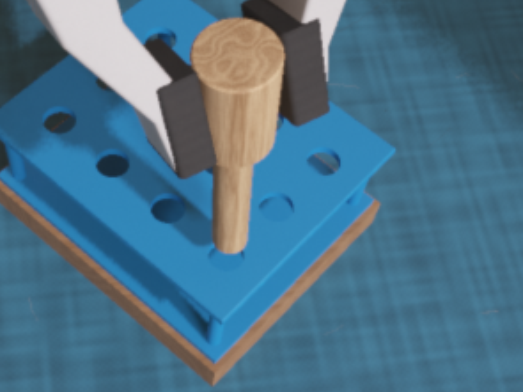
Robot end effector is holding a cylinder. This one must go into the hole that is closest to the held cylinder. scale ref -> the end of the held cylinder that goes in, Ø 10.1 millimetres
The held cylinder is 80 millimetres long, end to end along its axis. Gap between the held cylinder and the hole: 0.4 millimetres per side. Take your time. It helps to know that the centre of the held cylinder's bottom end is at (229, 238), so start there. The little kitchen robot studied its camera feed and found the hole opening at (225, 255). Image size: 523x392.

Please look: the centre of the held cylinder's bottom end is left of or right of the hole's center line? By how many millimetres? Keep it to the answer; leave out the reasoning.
0.2 mm right
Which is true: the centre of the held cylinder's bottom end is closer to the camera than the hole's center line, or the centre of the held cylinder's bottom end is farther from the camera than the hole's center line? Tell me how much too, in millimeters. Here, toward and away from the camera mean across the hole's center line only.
0.9 mm closer
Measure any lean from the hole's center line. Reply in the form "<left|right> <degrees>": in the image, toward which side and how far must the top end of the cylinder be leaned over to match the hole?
right 3.6
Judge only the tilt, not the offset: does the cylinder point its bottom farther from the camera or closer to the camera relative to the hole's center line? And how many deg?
2.8° farther
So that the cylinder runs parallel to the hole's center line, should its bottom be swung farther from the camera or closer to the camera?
Closer
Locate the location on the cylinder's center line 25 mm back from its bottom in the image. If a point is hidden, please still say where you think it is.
(231, 193)
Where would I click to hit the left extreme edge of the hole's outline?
(208, 252)
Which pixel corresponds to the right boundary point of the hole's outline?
(243, 258)
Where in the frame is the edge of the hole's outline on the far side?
(228, 239)
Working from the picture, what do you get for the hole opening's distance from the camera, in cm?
26.3 cm
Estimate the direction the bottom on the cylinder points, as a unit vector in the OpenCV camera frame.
[0.01, 0.39, 0.92]
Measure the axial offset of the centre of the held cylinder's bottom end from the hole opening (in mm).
11.7
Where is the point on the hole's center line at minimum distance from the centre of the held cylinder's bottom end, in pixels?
(229, 235)
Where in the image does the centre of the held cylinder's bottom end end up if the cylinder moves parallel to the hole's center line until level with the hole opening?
(226, 257)
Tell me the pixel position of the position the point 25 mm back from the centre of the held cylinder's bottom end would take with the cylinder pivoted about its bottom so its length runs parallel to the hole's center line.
(238, 190)
